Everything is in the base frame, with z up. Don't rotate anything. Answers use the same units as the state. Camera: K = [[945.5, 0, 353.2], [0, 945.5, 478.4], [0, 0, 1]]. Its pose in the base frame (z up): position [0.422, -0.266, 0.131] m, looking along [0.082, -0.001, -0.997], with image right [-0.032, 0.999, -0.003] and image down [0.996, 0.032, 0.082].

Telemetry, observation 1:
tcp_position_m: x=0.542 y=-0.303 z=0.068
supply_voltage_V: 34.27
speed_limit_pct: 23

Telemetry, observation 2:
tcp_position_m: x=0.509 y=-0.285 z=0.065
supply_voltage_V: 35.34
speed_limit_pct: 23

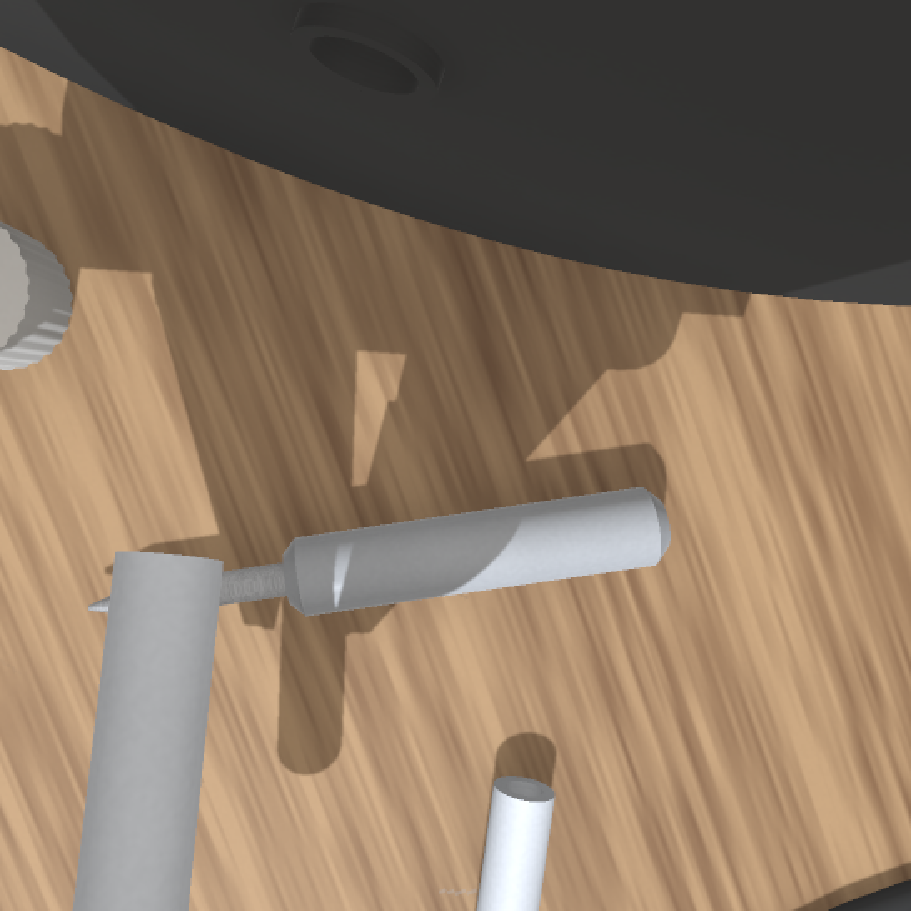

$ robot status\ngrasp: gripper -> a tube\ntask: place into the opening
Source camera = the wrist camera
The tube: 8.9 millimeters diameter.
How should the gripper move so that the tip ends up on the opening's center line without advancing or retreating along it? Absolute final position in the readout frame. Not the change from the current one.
x=0.510 y=-0.283 z=0.066
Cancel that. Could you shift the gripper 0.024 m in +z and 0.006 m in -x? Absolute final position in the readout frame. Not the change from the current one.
x=0.503 y=-0.285 z=0.089
